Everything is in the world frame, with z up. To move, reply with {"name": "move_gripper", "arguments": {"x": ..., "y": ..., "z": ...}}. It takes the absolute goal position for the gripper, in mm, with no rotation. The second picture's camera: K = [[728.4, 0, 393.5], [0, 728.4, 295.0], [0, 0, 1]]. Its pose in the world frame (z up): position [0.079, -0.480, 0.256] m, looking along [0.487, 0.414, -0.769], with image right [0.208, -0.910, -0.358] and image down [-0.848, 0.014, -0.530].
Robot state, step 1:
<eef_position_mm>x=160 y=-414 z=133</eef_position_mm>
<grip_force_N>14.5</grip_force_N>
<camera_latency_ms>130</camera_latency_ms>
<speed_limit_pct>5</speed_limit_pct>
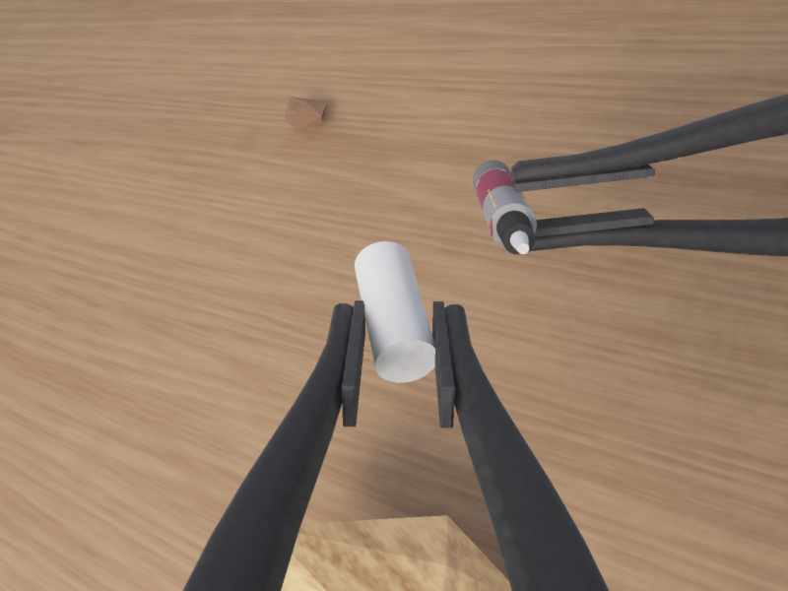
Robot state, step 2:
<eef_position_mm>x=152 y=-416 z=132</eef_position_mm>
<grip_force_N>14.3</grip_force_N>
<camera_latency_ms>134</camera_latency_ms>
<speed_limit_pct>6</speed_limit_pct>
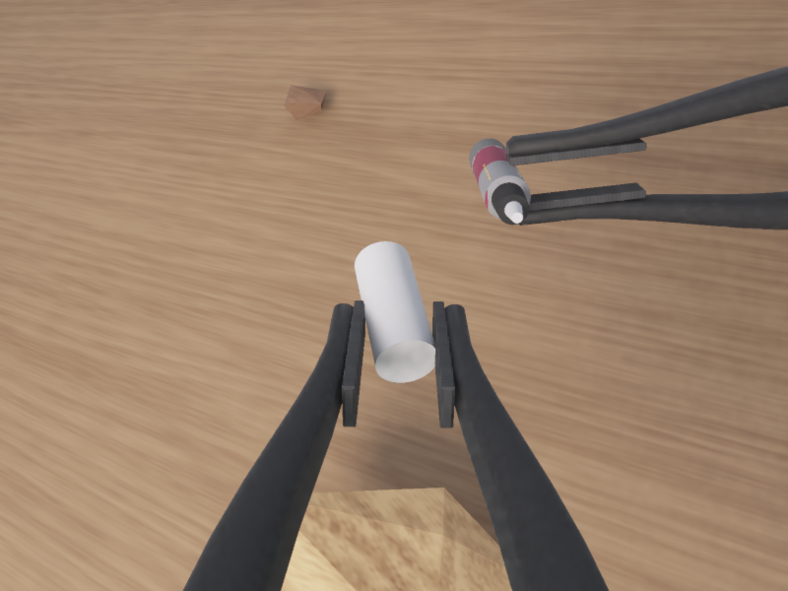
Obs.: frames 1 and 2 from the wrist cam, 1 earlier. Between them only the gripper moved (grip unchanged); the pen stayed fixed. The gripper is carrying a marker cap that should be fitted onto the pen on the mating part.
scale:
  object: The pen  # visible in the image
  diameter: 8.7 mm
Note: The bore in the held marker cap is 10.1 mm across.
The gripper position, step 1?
x=160 y=-414 z=133
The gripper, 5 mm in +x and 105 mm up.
{"name": "move_gripper", "arguments": {"x": 157, "y": -416, "z": 237}}
